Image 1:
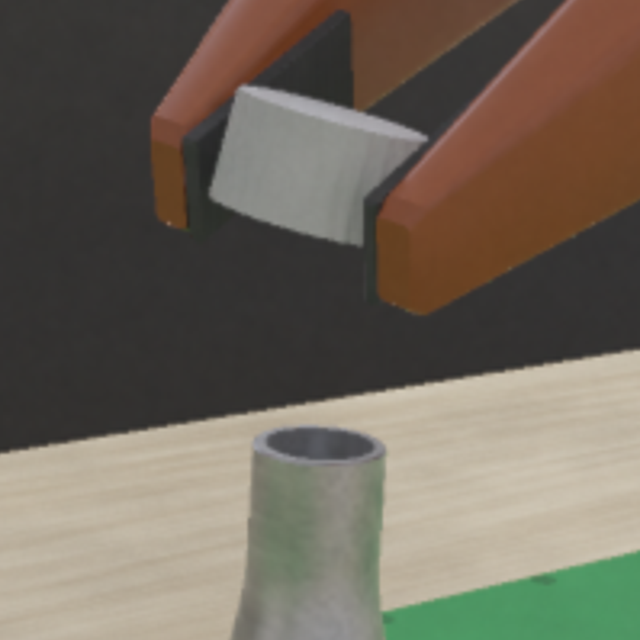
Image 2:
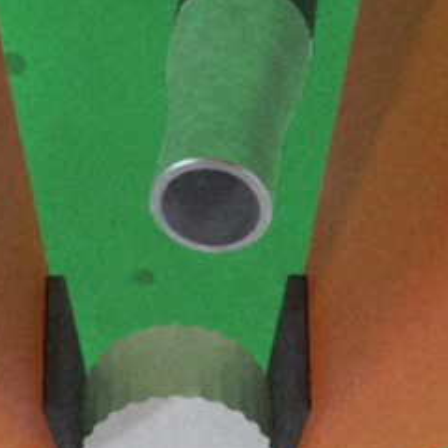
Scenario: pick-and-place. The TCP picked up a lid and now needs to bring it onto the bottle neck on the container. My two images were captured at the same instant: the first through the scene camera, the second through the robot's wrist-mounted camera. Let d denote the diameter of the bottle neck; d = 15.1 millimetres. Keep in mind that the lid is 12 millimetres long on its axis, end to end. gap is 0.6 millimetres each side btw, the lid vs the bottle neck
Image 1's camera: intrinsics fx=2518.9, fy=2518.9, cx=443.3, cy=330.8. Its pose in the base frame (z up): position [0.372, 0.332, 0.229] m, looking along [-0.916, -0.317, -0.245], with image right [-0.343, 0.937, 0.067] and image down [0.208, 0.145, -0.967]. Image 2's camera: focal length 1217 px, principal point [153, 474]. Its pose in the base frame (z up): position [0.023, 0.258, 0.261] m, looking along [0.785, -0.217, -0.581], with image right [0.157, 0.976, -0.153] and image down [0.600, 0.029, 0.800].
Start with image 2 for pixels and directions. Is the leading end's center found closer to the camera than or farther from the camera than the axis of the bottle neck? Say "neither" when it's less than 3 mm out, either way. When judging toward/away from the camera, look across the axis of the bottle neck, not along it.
farther
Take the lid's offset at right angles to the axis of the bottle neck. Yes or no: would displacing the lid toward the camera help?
Yes
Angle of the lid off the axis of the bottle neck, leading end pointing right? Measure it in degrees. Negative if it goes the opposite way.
-7
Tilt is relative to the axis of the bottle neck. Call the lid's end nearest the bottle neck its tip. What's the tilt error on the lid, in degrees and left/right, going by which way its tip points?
7° left
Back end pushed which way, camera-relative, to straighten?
Away from the camera.
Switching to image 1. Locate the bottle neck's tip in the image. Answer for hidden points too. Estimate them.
[319, 443]
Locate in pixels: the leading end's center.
[305, 220]
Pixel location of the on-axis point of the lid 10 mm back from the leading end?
[329, 130]
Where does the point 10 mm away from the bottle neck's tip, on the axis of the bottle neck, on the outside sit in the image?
[324, 357]
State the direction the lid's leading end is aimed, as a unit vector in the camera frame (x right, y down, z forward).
[-0.27, 0.95, 0.15]
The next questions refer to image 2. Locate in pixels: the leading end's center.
[176, 398]
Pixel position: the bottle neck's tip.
[210, 208]
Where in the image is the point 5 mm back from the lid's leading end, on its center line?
[176, 428]
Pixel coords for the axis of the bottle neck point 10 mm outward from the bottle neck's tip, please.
[199, 265]
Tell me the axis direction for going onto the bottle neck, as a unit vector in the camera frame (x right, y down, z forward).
[0.15, -0.80, 0.58]
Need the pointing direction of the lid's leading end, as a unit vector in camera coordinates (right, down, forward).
[0.01, -0.69, 0.72]
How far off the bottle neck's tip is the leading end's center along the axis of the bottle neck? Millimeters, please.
26.2 mm
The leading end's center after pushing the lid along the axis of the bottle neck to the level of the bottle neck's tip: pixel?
[205, 239]
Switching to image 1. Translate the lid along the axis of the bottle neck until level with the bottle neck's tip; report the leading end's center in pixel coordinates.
[292, 453]
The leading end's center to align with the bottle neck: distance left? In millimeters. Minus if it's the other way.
-3.0
